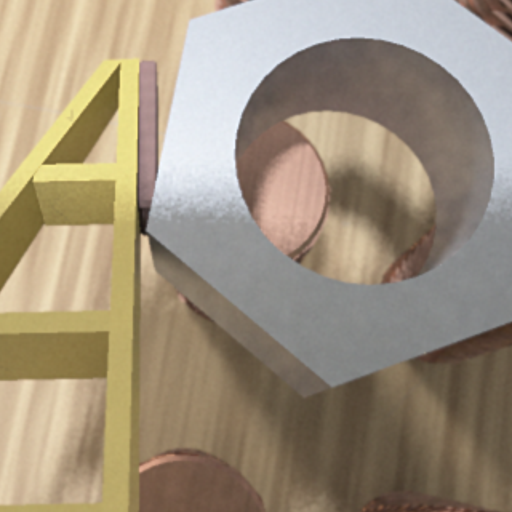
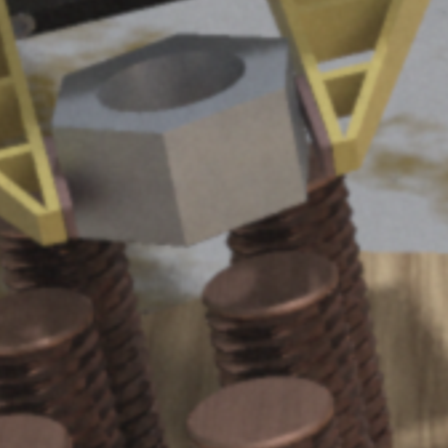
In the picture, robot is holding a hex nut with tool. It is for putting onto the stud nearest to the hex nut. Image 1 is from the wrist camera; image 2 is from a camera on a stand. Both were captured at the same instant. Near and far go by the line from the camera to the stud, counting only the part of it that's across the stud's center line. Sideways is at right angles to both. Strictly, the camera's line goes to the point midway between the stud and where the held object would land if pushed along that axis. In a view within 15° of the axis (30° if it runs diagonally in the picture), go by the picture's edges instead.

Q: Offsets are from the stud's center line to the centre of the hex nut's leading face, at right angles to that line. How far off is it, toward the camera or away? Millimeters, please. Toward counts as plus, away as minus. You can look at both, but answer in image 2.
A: -6 mm

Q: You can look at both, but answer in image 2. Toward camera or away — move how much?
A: 6 mm toward the camera.

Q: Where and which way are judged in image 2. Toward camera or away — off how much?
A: 6 mm away from the camera.

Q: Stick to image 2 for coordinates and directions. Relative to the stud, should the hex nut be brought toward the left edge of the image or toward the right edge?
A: It should be brought toward the right edge.
